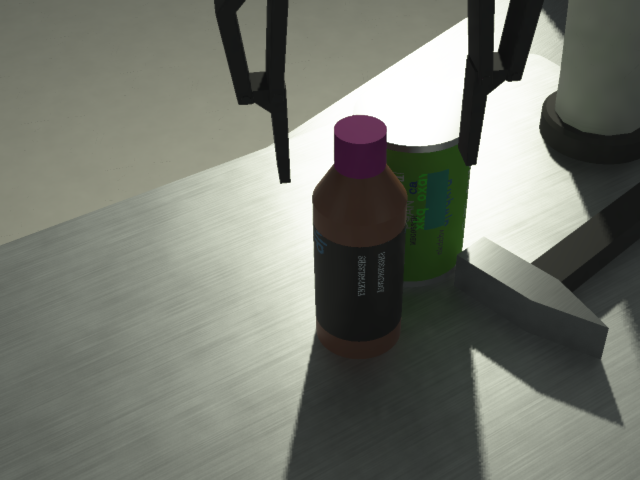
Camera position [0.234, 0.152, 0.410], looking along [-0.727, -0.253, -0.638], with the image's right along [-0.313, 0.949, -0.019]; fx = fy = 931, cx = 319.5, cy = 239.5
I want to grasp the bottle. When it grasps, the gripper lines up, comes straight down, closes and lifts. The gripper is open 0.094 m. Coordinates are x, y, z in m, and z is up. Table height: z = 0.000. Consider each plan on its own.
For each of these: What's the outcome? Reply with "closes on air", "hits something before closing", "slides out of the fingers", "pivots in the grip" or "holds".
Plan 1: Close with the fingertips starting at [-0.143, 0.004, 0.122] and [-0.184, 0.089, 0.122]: holds
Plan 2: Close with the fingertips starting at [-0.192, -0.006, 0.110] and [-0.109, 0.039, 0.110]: slides out of the fingers
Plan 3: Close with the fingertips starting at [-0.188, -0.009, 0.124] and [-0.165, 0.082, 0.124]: slides out of the fingers
